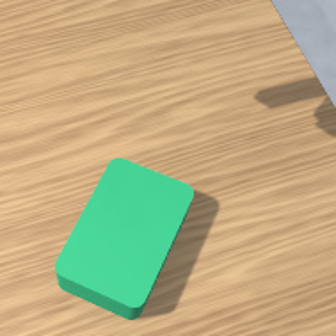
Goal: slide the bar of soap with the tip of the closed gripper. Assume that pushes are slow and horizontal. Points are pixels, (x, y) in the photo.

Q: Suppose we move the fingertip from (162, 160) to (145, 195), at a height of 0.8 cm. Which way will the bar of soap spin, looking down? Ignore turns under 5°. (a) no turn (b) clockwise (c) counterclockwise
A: a
